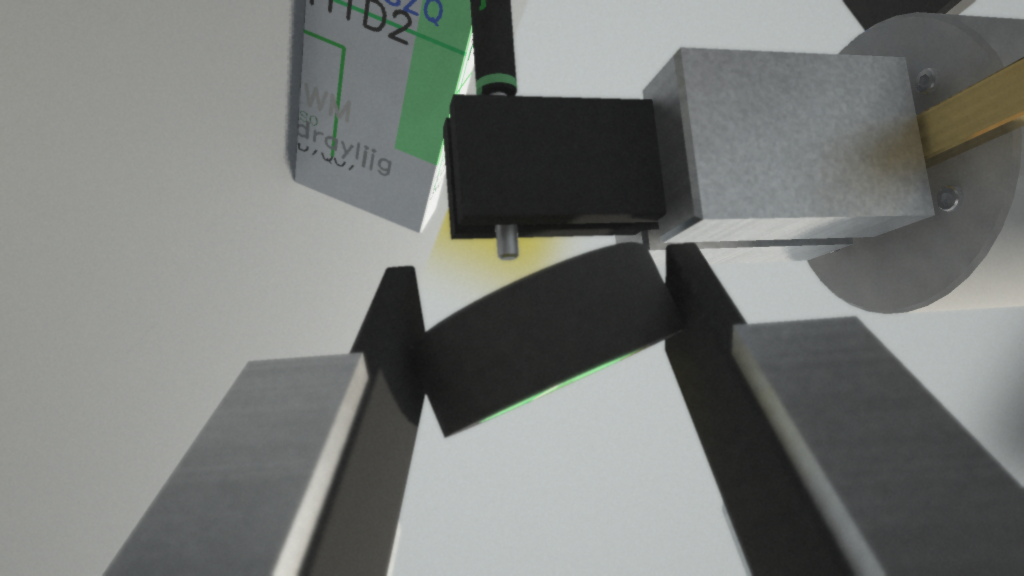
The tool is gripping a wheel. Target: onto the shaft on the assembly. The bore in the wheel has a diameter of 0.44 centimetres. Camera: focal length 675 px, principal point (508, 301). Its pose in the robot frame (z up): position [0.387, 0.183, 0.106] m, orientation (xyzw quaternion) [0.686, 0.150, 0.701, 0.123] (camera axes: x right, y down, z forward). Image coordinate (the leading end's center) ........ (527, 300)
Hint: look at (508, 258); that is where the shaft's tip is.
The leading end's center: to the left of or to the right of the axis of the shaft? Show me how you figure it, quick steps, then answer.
Leading end at (527, 300), shaft at (508, 258)
Gap along the axis ≈ 8.2 mm
Pushed straight on, it lands at (524, 258)
Its miss has a component of 15.5 px to the right
Scale that way ≈ 5.25 px/mm
Offset = 15.5 / 5.25 = 3.0 mm
=> right
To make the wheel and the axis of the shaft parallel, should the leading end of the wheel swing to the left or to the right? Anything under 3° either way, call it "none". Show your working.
Leading end at (527, 300)
10 mm back along its center line: (549, 348)
If it were straight, that would be at (531, 353)
The difference has a component of 18.5 px to the right
At about 5.37 px/mm, that's 18.5 / 5.37 = 3.4 mm
Its back end leans asin(3.4 / 10) = 20° that way, so its leading end points to the left
=> right
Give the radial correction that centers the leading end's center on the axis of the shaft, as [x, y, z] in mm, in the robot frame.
[-0.2, -1.3, -2.7]
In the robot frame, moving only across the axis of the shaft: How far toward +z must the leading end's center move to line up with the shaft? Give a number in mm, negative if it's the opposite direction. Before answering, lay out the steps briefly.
Move to the right ≈ -3.0 mm, along [-0.05, 0.44, 0.90]
Move away from the viewer ≈ -0.3 mm, along [0.99, -0.09, 0.10]
z: -3.0 × 0.9 + -0.3 × 0.1 = -2.7 mm
=> -2.7
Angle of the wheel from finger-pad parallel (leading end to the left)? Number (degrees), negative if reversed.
20
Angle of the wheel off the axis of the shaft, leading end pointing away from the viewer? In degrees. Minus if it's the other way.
0
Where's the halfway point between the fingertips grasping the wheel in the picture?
(543, 309)
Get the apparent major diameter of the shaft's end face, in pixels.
16 px
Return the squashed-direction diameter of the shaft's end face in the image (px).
4 px
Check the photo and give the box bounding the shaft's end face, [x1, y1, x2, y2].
[500, 256, 516, 260]
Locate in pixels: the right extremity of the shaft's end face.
(516, 258)
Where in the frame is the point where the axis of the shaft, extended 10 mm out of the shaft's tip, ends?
(512, 310)
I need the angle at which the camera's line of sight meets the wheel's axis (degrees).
81°
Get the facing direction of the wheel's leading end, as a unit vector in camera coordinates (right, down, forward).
[-0.41, -0.90, 0.16]
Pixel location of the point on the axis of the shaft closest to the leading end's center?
(511, 301)
